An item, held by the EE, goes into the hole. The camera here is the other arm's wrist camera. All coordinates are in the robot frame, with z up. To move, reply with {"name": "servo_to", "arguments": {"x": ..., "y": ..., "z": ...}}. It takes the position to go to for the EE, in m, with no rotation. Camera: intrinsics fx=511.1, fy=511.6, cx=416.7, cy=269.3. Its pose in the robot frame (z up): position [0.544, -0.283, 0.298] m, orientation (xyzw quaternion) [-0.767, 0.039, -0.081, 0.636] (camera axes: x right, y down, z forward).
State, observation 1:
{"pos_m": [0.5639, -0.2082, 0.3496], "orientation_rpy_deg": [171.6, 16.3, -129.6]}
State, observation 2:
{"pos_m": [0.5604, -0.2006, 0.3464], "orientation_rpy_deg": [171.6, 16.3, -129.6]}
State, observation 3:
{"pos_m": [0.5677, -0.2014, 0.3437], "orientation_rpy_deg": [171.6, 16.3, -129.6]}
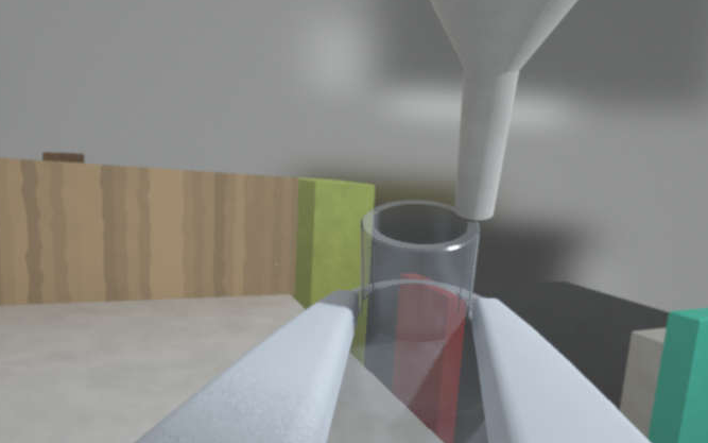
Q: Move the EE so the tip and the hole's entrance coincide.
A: {"name": "servo_to", "arguments": {"x": 0.5568, "y": -0.2039, "z": 0.3413}}
